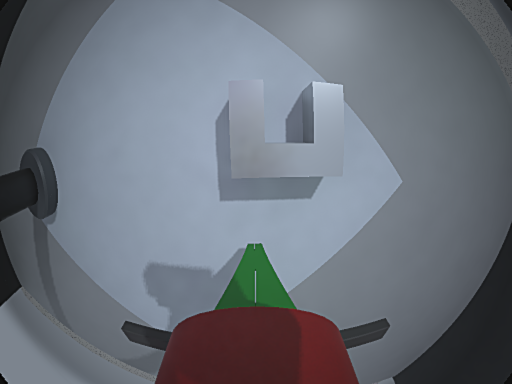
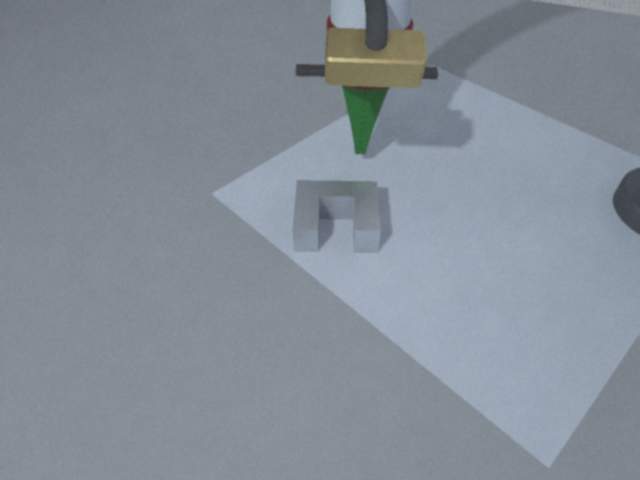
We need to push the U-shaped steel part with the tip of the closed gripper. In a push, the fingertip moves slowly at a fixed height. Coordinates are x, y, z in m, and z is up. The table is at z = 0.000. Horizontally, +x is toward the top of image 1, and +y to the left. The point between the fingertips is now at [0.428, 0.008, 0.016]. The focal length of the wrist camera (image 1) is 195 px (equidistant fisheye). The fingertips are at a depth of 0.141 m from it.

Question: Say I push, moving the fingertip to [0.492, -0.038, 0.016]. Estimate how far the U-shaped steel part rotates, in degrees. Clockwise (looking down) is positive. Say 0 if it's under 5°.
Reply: -16
